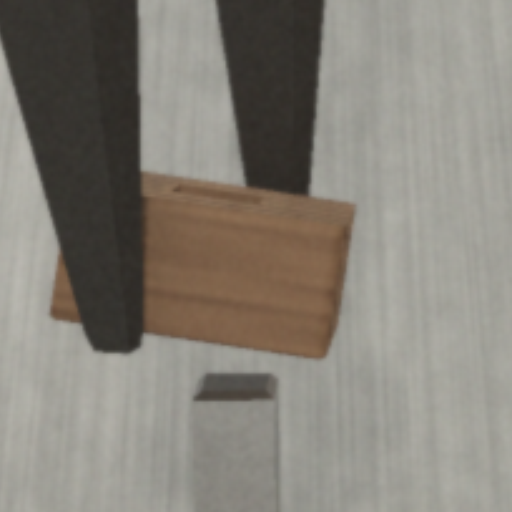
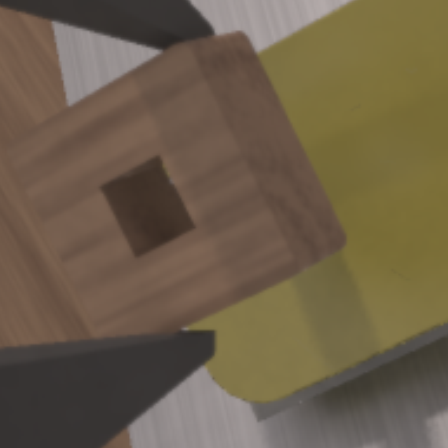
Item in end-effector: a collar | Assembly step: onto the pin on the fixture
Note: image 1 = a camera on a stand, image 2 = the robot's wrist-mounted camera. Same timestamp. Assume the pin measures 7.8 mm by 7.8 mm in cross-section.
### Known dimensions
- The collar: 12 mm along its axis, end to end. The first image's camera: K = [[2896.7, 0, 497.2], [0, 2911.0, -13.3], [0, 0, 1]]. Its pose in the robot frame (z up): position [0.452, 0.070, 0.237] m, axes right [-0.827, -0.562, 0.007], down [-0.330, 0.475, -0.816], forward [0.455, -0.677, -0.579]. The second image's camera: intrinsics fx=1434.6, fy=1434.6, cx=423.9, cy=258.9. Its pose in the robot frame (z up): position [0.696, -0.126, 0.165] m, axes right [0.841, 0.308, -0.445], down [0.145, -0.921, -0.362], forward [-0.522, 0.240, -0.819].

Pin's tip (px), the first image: [235, 381]
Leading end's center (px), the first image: [199, 322]
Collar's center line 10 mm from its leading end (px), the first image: [214, 219]
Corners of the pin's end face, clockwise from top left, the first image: [206, 373], [269, 372], [266, 389], [201, 390]
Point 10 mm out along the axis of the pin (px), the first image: [234, 279]
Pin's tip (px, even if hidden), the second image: [205, 195]
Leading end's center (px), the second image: [207, 183]
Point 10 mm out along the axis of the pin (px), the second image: [165, 198]
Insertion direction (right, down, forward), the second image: [0.28, -0.07, 0.96]
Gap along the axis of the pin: 5.8 mm
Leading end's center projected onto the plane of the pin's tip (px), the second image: [229, 182]
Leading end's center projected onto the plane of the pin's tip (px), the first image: [200, 382]

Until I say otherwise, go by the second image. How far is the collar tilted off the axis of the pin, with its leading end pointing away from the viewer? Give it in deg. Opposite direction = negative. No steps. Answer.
-5.9

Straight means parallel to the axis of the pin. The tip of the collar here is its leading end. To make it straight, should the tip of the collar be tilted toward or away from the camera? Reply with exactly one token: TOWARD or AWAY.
AWAY

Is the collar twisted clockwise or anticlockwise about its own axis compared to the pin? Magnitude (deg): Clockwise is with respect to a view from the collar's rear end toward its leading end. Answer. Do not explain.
Clockwise, 1.3 deg

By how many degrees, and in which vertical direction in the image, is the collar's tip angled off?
9.8° up

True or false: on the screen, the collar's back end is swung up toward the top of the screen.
False

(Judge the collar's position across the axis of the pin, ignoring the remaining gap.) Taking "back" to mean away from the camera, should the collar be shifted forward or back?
back

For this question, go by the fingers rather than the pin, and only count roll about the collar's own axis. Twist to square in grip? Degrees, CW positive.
+22.5°
